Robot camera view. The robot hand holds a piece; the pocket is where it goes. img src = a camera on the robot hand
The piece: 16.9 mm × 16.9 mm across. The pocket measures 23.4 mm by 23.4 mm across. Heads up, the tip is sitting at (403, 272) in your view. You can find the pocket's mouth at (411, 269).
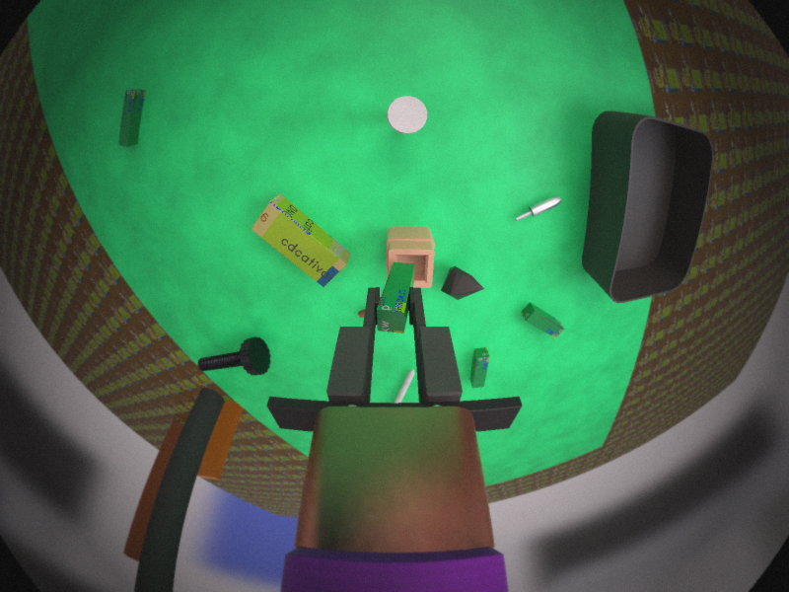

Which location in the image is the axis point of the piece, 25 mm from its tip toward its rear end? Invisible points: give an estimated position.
(399, 289)

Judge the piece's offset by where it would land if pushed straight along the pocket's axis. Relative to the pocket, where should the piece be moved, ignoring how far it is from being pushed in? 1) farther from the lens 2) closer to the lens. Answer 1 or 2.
1

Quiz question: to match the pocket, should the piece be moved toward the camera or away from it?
Away from it

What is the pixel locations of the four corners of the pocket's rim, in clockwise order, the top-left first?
(396, 256), (426, 256), (424, 281), (396, 281)

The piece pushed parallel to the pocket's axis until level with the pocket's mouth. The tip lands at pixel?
(403, 266)

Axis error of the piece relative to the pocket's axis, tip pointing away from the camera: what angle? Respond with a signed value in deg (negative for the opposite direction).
1

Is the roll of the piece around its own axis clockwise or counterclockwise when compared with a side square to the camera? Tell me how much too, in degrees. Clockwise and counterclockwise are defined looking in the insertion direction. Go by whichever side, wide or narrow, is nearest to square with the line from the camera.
12° counterclockwise

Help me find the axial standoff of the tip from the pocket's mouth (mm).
9.1

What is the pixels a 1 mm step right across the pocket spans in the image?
1.2
